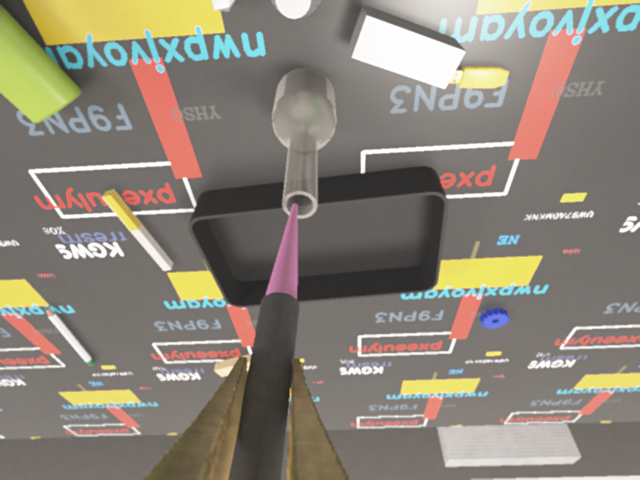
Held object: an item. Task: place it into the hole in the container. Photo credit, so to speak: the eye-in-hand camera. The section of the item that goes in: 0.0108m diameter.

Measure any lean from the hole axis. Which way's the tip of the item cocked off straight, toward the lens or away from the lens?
Toward
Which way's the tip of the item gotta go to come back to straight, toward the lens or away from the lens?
Away
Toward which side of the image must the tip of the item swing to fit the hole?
Left
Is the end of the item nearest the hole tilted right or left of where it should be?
right
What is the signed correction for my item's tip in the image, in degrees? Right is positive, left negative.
-3°
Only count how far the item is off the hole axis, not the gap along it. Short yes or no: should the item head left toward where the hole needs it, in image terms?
No
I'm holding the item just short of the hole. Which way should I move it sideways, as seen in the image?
Right.
